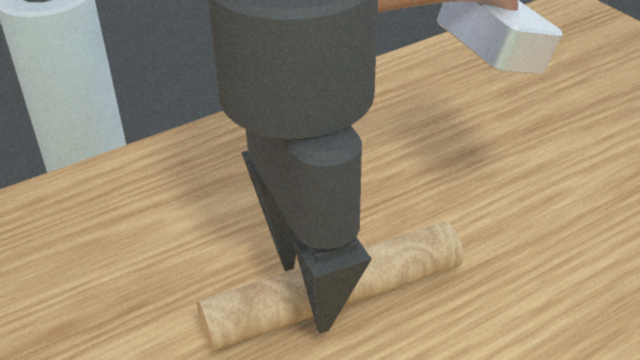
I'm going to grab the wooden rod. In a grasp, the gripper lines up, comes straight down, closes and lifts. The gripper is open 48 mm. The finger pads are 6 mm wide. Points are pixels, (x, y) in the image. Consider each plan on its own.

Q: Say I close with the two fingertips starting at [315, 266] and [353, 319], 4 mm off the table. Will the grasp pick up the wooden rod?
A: Yes

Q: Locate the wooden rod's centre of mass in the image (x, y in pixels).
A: [334, 282]

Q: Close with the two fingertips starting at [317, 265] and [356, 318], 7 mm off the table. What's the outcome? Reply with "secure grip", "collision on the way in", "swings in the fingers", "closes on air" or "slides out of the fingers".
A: secure grip

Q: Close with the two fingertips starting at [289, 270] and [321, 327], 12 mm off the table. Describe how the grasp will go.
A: It's held firmly, and lifts cleanly.

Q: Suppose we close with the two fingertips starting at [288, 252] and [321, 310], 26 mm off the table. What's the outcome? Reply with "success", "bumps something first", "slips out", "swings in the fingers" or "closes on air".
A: slips out

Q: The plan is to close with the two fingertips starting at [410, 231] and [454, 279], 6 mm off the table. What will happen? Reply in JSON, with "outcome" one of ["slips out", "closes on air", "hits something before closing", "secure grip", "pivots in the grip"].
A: {"outcome": "secure grip"}

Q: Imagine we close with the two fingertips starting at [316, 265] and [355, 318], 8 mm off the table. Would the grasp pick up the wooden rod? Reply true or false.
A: true

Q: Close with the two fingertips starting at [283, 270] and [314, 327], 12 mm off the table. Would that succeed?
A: Yes
